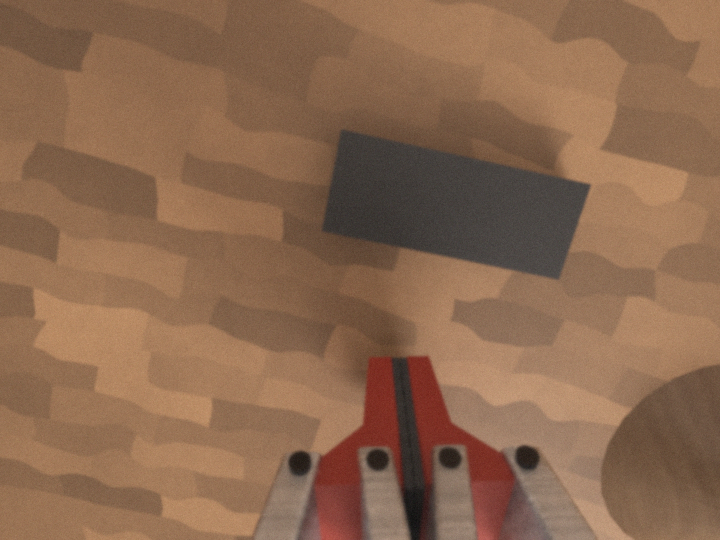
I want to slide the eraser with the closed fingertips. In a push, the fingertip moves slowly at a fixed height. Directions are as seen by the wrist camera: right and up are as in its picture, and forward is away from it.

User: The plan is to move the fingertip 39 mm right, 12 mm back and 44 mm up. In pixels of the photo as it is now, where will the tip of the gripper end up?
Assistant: (564, 218)

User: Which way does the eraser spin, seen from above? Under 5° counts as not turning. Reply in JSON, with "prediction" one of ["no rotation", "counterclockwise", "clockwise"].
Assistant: {"prediction": "counterclockwise"}

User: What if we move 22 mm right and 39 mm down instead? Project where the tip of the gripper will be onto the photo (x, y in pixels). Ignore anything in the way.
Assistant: (481, 535)

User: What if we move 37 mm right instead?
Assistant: (536, 388)
